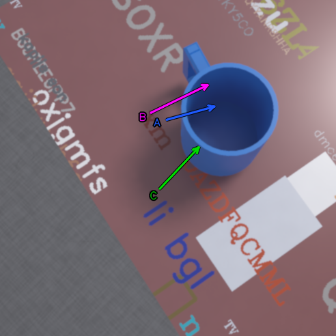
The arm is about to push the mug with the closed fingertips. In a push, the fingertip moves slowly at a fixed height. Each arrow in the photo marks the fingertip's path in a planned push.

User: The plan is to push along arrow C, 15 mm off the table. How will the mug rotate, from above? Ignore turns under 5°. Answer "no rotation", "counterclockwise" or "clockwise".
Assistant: no rotation
